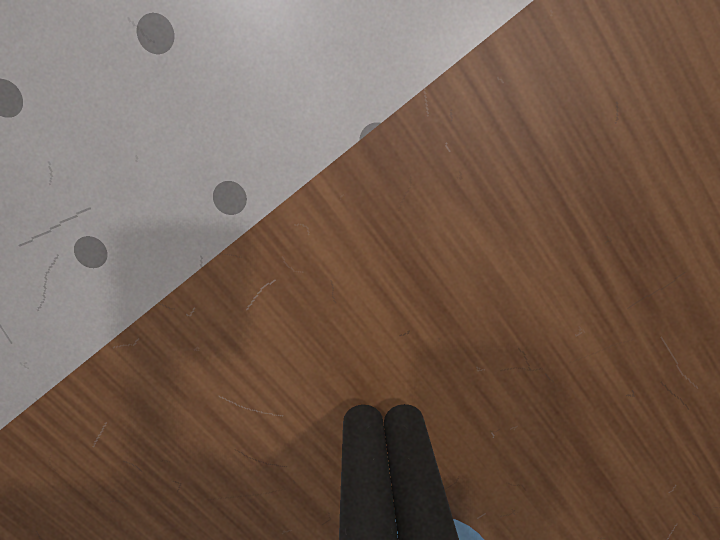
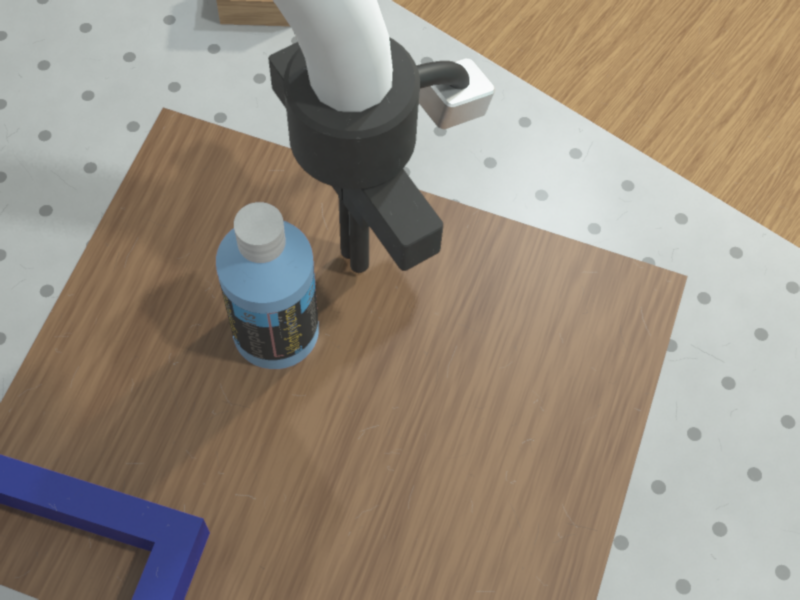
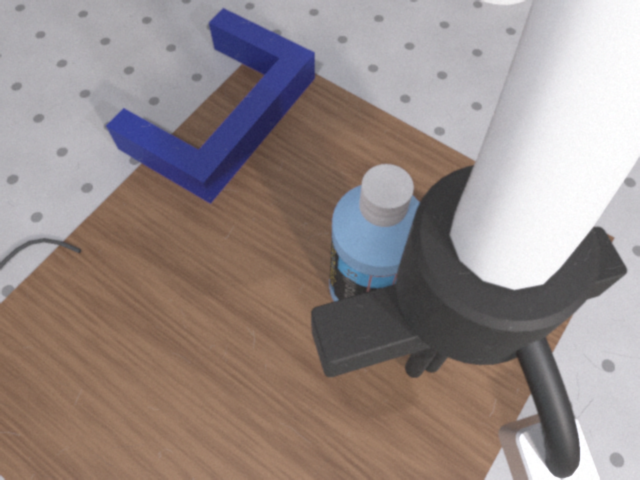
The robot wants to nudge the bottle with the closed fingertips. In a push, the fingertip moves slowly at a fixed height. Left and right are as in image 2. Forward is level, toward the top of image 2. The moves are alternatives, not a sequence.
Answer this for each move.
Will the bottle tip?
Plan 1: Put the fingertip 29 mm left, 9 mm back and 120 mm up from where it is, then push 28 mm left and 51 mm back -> Yes
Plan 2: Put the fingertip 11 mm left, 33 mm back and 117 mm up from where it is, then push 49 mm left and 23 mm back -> Yes
